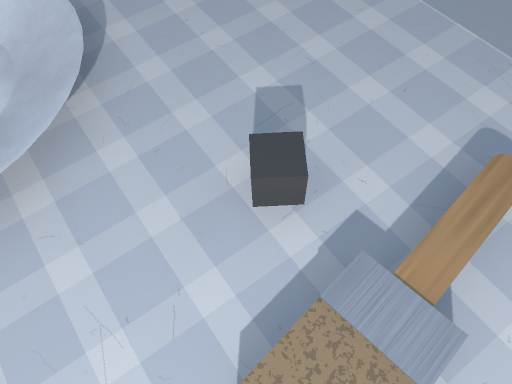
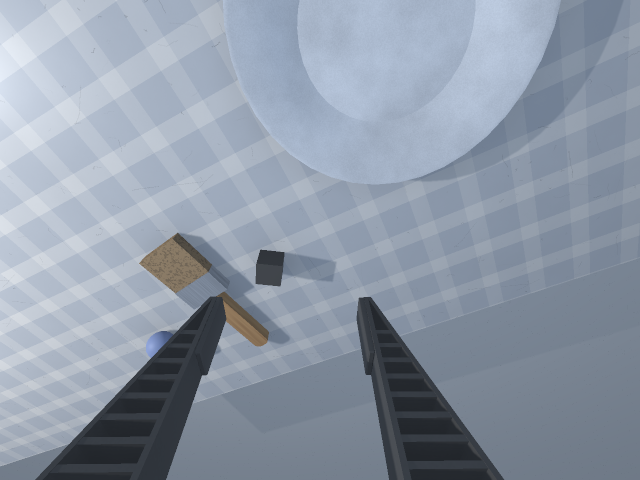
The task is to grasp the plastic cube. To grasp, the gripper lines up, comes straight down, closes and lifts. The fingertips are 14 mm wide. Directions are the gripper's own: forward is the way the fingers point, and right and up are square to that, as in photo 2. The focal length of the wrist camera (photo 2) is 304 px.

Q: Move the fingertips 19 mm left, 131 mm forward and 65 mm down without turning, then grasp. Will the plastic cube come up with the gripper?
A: Yes.

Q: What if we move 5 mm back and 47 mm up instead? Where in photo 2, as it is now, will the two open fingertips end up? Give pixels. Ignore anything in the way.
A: (203, 222) and (368, 223)

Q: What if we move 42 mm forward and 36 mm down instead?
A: (249, 304) and (345, 304)

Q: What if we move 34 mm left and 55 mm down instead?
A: (176, 383) and (288, 383)

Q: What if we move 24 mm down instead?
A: (231, 343) and (353, 343)
